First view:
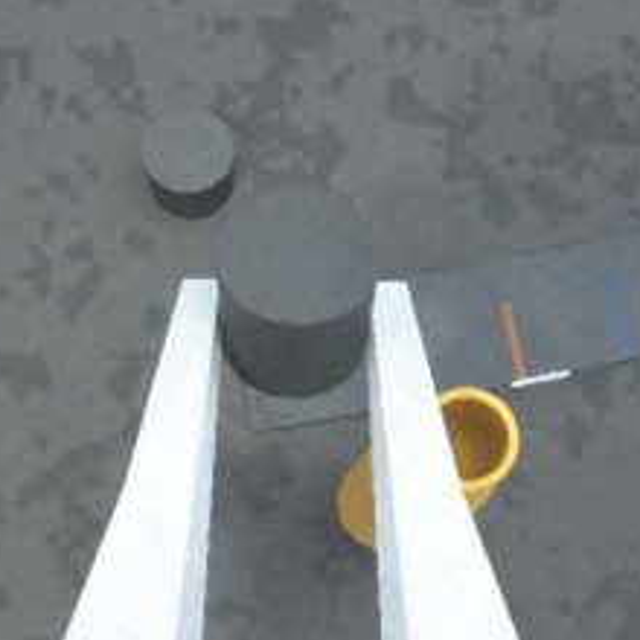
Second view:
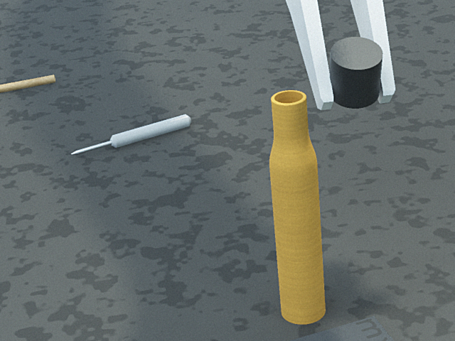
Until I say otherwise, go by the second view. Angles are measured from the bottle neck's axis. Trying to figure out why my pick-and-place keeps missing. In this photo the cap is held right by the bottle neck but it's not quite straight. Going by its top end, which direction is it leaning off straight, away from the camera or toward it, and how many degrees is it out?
Toward the camera, 17°

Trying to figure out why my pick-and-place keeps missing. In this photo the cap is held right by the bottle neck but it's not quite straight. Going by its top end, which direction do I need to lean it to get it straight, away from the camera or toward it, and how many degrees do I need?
Away from the camera, 17°

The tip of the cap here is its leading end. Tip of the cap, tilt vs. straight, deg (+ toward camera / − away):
-17°

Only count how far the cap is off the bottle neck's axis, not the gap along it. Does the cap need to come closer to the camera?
No.

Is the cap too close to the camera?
Yes.

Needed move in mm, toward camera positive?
-7.8 mm

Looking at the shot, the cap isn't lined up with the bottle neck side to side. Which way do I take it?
Left

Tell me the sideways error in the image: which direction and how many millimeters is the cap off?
Right, 23.8 mm

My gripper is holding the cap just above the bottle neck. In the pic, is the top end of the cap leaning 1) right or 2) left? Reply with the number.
1

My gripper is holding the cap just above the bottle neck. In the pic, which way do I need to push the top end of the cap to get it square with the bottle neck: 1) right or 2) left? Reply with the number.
2

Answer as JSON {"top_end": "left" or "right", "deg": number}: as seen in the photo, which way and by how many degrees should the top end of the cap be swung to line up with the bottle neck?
{"top_end": "left", "deg": 4}
